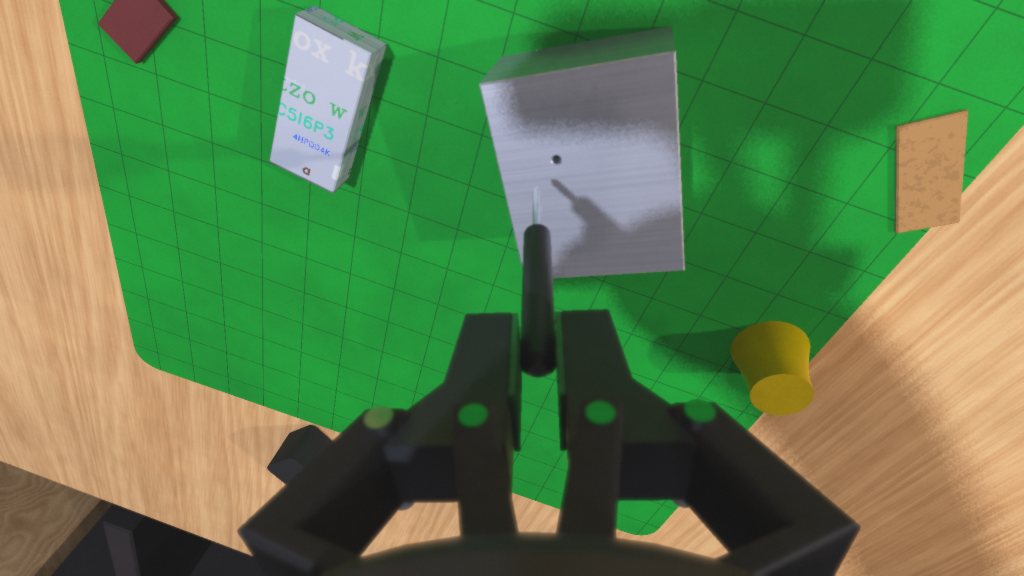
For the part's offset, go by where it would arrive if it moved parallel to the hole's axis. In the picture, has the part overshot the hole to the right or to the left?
It has overshot to the left.
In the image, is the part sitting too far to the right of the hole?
No
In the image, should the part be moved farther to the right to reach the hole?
Yes
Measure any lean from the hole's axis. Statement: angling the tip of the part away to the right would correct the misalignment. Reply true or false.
true
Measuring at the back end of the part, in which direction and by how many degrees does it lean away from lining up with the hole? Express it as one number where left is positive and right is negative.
-9°
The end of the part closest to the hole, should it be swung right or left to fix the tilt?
It should be swung right.
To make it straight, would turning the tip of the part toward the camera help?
Yes
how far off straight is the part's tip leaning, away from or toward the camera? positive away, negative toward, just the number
+3°
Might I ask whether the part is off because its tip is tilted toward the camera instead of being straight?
No
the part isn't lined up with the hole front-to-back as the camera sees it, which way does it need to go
forward, toward the camera
